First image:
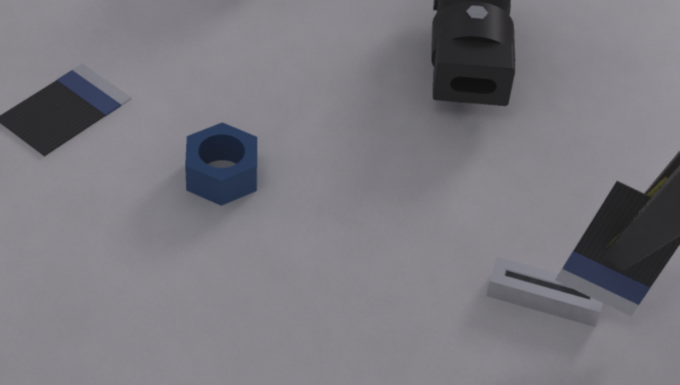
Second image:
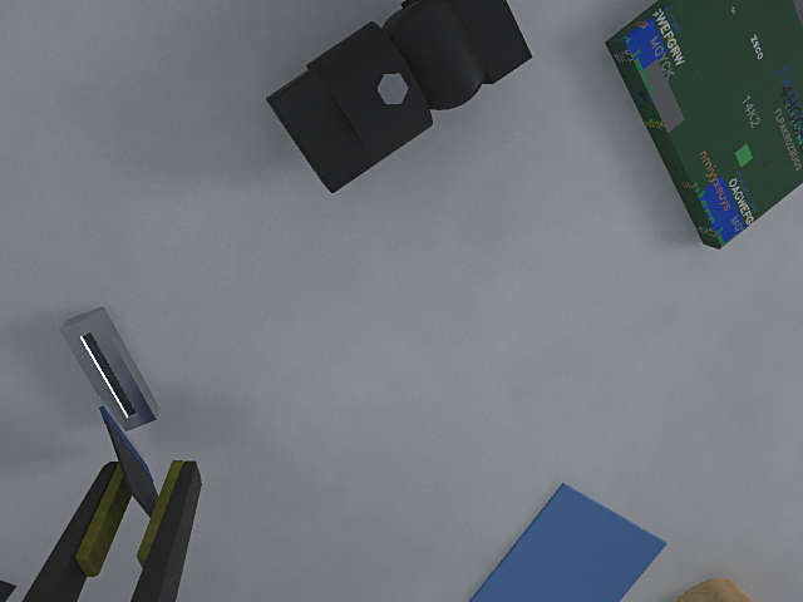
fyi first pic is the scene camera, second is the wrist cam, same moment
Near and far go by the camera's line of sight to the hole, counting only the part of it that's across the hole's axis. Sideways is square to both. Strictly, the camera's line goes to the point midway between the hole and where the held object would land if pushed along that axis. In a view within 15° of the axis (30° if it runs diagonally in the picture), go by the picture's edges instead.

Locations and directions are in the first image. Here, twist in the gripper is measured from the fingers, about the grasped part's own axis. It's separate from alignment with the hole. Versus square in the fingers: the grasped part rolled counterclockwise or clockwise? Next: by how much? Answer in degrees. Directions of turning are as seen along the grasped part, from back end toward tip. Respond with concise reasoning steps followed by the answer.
Across its tip, its midline runs from (555, 279) to (631, 315)
Square in the fingers, that would run from (557, 274) to (629, 320)
So it's rolled about 14° counterclockwise
=> Counterclockwise, 14°
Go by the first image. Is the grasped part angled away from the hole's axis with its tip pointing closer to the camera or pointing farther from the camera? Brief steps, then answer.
If it were straight, the grasped part would be seen about 41° from end-on
It's seen about 58° from end-on
Its back end leans 58 - 41 = 17° farther from the camera, so its tip points closer to the camera
=> Closer
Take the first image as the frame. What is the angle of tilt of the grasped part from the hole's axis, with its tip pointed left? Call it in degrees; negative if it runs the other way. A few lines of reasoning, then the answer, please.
Tip at (593, 297)
10 mm back along its center line: (612, 268)
If it were straight, that would be at (601, 272)
The difference has a component of 9.5 px right
At about 4.15 px/mm, that's 9.5 / 4.15 = 2.3 mm
Its back end leans asin(2.3 / 10) = 13° that way, so its tip points left
=> 13
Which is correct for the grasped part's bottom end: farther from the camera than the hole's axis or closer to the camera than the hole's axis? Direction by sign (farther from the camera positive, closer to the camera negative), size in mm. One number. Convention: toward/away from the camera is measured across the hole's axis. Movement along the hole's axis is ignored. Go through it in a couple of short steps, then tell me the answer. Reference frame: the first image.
The first image: tip at (593, 297), hole at (547, 284)
The second image: tip at (120, 428), hole at (109, 376)
Let g be the gap along the axis, d the offset away from the first image's camera, and s the offset to the right in the first image
s ≈ 11.8 mm
In the first image it looks -0.2 mm out along the axis: 0.65 g + 0.76 d - 0.02 s = -0.2
In the second image it looks 10.3 mm out along the axis: 0.45 g - 0.62 d + 0.64 s = 10.3
Solving: g = 2.8 mm, d = -2.4 mm
=> -2.4
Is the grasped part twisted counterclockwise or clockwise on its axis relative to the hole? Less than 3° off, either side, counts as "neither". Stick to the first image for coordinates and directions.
neither
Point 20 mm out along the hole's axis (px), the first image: (562, 232)
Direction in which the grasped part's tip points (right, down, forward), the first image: [-0.35, 0.75, 0.56]
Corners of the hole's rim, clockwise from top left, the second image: (81, 337), (90, 333), (136, 413), (128, 417)
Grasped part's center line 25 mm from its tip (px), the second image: (146, 497)
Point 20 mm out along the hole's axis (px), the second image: (90, 420)
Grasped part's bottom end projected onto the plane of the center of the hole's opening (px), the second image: (122, 422)
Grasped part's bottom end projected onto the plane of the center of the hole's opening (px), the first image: (591, 304)
